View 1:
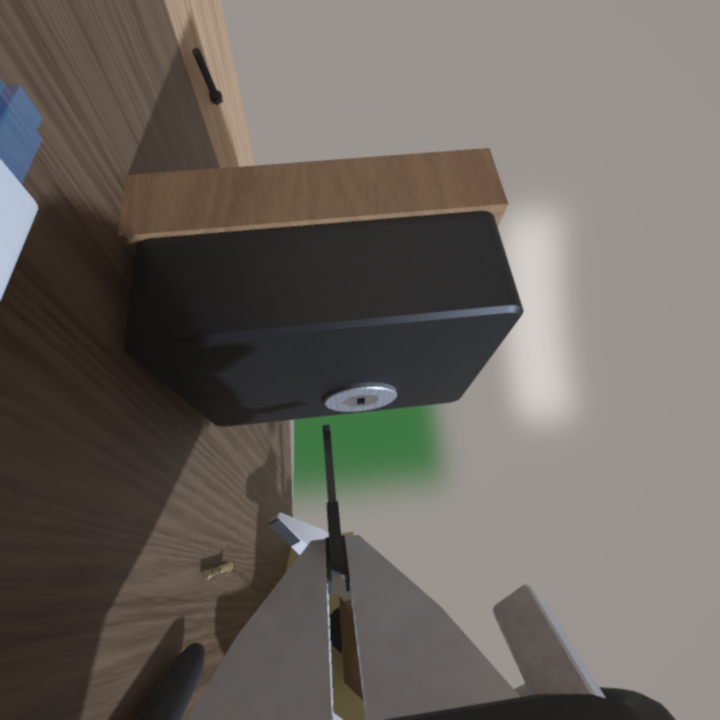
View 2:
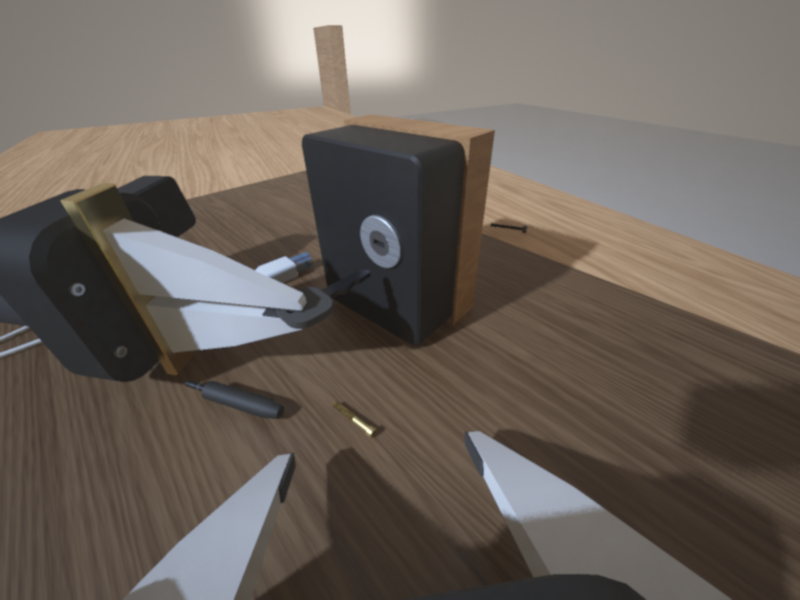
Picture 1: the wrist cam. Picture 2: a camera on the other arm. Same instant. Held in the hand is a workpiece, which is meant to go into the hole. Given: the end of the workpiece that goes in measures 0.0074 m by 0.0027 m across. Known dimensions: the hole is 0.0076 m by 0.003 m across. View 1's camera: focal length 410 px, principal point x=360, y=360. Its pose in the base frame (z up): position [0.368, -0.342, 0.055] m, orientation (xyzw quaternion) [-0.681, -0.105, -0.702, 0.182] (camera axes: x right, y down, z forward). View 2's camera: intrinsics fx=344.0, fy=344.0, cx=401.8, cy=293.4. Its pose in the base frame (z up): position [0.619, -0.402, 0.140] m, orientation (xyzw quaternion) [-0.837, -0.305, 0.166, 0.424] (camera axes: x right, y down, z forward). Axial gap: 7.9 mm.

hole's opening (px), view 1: x=360, y=400
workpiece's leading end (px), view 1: x=326, y=425
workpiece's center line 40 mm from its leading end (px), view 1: x=335, y=548
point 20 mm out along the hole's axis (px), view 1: x=367, y=455
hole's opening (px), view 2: x=379, y=243
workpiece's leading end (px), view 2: x=369, y=273
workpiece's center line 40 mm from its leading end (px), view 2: x=299, y=309
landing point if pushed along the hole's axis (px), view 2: x=380, y=266
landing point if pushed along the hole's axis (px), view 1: x=324, y=404

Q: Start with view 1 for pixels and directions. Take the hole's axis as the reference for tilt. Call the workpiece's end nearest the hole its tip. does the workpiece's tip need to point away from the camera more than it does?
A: no

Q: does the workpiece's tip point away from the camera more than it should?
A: yes

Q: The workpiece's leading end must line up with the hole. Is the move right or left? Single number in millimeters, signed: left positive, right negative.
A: -13.4

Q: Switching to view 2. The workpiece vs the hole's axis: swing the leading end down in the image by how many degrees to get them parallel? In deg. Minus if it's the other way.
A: -2

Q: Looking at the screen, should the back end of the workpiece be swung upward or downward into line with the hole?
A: downward

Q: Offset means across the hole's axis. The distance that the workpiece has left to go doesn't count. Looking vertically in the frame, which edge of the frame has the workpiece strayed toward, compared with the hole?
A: The bottom edge

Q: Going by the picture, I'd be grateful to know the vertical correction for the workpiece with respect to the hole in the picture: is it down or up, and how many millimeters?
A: Up, 10.3 mm
